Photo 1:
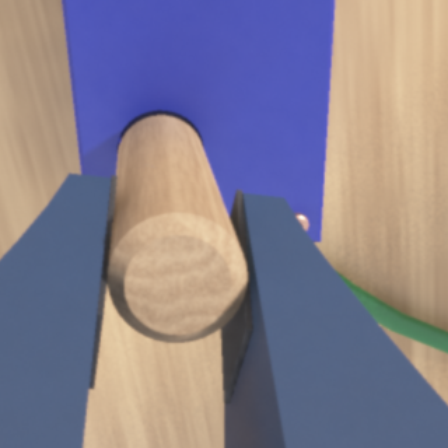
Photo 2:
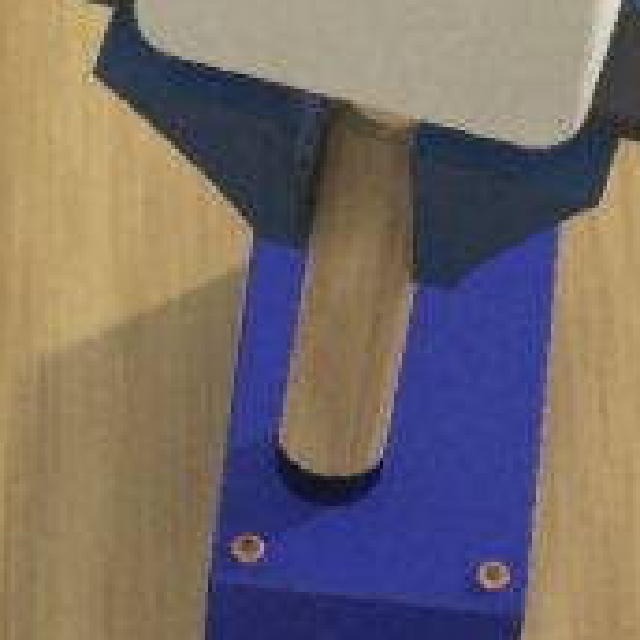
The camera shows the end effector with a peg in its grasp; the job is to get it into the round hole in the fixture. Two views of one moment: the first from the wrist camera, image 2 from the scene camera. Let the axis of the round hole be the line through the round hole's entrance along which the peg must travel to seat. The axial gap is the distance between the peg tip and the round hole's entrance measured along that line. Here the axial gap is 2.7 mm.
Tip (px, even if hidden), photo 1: (160, 155)
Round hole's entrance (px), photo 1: (160, 149)
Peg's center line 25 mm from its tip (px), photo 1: (164, 189)
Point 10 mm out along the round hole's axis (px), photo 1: (160, 174)
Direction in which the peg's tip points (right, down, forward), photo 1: [0.01, -0.28, 0.96]
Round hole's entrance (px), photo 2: (328, 460)
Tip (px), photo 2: (330, 449)
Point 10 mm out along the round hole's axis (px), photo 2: (333, 423)
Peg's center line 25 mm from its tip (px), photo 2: (352, 325)
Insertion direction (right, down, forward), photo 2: [-0.01, 0.44, 0.90]
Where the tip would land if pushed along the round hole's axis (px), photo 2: (329, 459)
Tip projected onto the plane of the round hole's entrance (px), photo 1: (160, 149)
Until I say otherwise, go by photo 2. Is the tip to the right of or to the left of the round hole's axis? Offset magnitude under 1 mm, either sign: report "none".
none
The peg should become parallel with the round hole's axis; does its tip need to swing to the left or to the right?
Right
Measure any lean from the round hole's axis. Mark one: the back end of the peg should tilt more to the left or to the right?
left
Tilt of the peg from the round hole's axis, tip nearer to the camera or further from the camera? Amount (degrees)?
Nearer, 14°
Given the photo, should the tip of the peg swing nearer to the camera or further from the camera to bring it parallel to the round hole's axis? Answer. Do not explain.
Further
